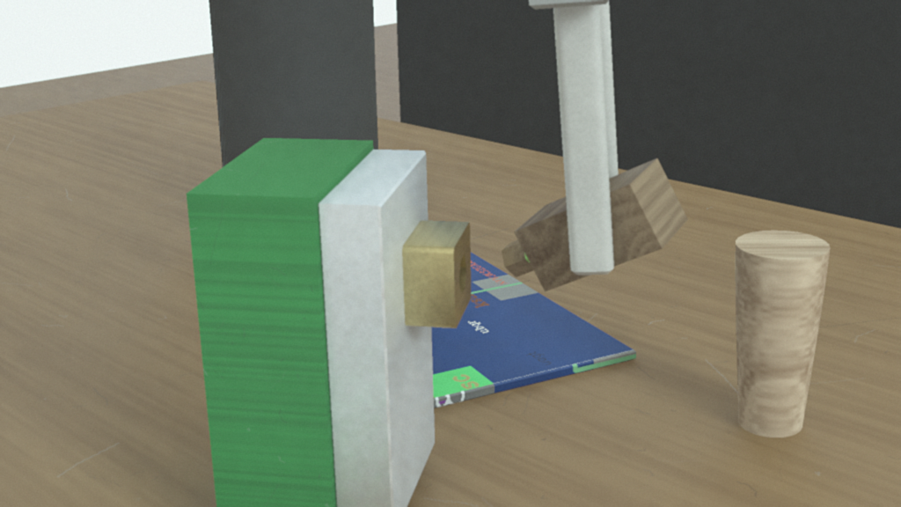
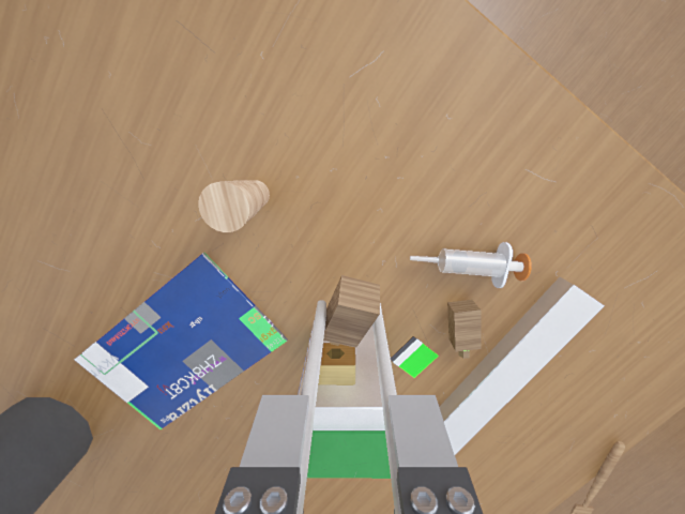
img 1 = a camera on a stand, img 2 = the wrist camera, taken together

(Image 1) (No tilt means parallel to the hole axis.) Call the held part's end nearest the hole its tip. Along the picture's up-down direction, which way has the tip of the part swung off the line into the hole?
Downward
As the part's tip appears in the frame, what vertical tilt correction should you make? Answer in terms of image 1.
Tip tilted up
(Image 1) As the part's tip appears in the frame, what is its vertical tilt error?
Tip tilted down
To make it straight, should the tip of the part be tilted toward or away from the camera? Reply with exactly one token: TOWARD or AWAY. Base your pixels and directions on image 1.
TOWARD
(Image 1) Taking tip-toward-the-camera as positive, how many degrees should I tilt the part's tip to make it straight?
27 degrees
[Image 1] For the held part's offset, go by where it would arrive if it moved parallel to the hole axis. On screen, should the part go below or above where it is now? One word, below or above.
below
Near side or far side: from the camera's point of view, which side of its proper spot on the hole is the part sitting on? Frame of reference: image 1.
Near side
